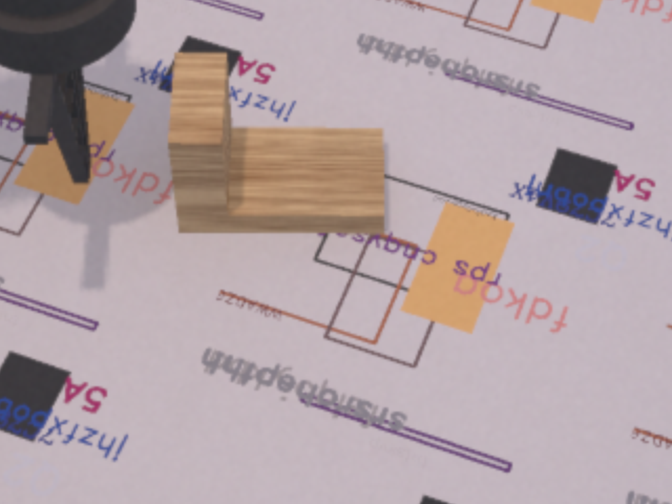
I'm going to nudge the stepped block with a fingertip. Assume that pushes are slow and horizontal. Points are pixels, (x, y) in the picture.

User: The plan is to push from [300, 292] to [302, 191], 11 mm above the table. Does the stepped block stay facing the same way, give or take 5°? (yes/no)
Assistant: no

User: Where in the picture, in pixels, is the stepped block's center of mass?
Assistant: [244, 158]
